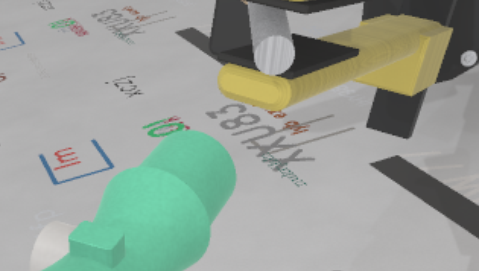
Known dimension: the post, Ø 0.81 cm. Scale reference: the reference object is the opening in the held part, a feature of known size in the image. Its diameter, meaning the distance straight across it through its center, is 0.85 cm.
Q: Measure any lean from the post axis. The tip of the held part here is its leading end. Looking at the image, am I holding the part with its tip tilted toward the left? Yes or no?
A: No
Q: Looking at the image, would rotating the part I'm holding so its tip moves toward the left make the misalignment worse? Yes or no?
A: No
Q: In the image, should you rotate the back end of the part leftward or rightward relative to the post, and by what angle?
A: Rightward, 21°
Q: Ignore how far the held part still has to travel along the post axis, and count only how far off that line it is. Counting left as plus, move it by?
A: -17 mm
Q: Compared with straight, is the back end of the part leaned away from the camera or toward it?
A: Toward the camera
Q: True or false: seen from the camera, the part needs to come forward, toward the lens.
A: True
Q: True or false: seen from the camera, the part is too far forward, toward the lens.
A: False
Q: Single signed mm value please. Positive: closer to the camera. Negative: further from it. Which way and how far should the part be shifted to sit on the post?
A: 12
